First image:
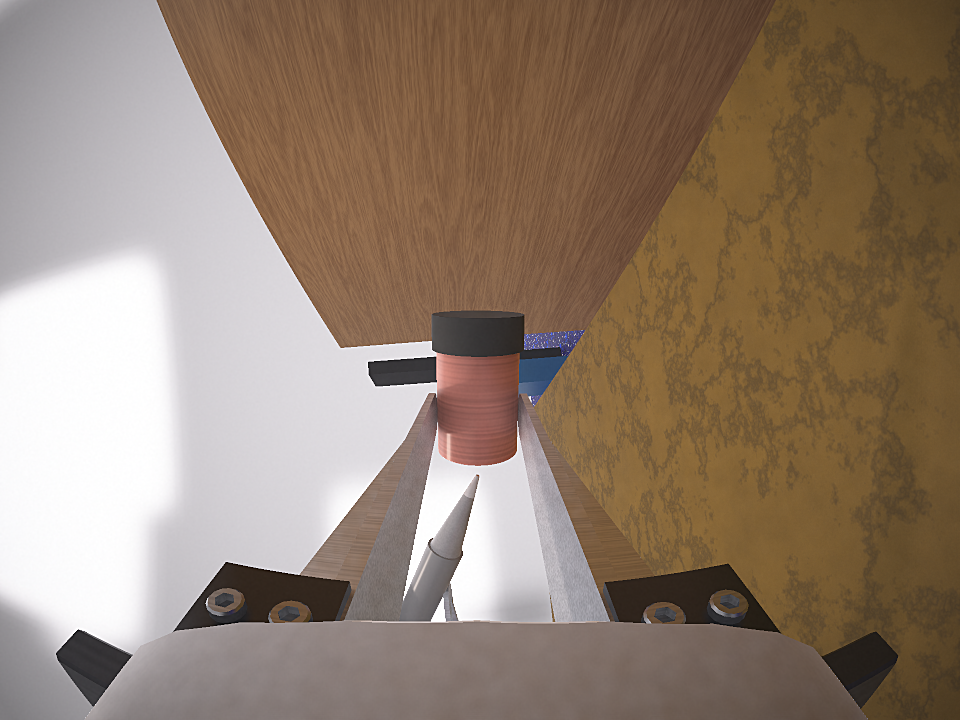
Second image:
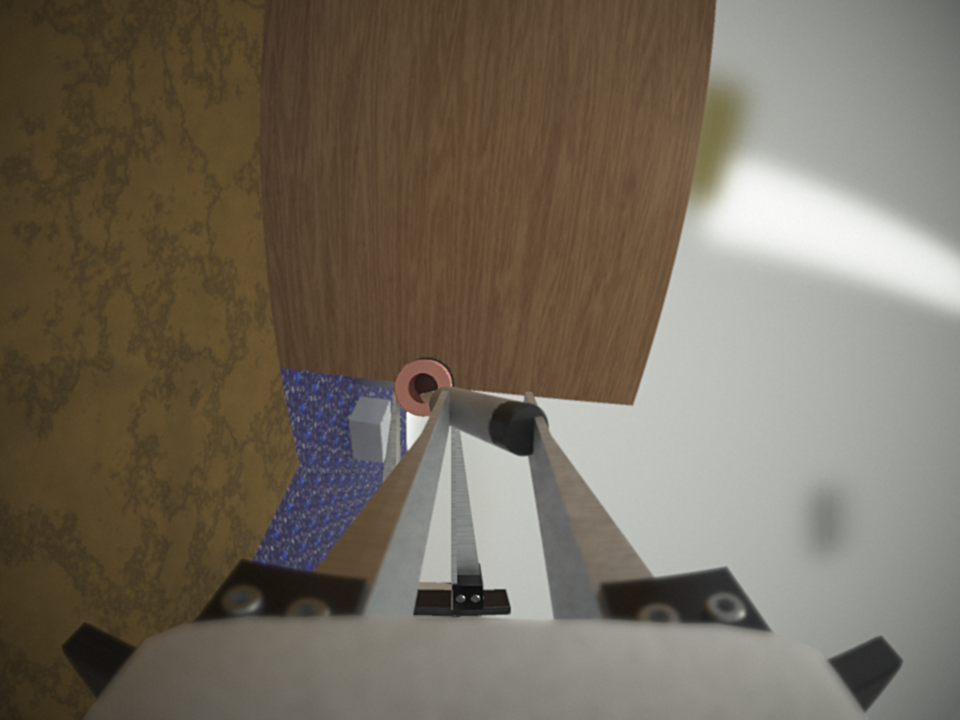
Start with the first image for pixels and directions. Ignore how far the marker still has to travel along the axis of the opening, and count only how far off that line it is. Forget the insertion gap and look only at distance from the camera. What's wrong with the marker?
Too close to the camera.
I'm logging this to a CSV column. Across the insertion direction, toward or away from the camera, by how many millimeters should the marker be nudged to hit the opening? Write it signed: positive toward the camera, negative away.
-3.0
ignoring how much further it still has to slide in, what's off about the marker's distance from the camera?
it's too close
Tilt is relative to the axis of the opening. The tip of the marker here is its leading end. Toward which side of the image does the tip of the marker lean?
Right
